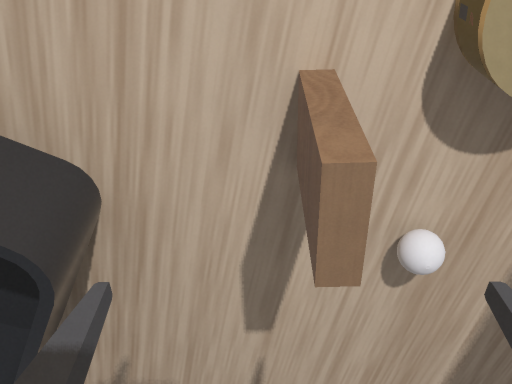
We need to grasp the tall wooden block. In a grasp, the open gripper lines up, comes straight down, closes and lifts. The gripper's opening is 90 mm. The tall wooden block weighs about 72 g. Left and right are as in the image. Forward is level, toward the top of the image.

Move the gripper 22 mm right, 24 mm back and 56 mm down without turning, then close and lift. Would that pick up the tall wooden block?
No.

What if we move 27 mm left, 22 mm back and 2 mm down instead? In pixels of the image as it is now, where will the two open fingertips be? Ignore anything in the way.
(28, 341) and (361, 341)

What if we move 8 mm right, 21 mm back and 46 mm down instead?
(180, 236) and (436, 236)
